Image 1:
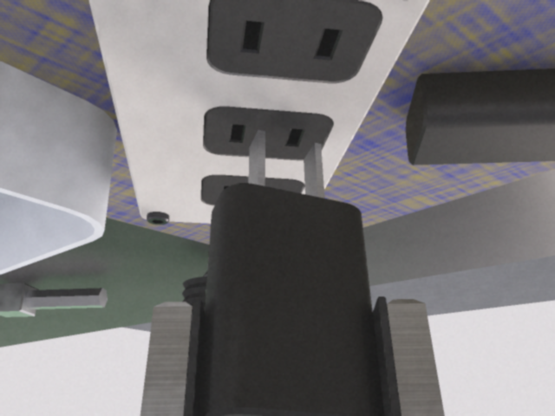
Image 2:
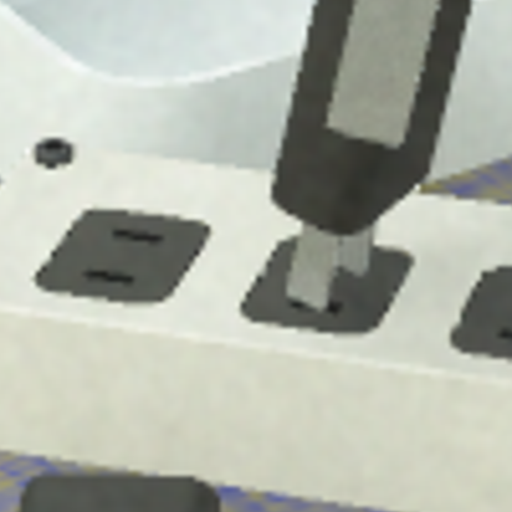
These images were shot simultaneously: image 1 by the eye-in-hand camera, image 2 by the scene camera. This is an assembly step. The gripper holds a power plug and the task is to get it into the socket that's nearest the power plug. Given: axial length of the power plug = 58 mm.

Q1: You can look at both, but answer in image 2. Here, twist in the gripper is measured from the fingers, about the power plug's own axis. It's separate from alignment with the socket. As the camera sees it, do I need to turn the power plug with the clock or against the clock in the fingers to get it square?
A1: against
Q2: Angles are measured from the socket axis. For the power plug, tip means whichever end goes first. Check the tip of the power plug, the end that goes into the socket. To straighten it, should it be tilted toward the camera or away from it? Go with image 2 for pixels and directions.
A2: Toward the camera
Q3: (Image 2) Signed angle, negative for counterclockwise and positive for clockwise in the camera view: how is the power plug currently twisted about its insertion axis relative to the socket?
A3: 12°
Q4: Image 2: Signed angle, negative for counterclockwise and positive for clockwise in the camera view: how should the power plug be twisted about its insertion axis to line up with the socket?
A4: -12°
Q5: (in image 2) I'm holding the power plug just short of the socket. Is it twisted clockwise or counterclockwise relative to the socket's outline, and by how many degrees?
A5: Clockwise, 12 degrees.
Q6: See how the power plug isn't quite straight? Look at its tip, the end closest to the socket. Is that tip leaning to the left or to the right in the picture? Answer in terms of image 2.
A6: Left
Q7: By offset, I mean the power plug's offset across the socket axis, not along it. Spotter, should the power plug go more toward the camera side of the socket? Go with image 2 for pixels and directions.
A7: No
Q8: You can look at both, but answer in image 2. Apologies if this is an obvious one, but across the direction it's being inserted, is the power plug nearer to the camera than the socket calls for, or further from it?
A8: nearer
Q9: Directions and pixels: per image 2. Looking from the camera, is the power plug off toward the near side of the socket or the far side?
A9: Near side
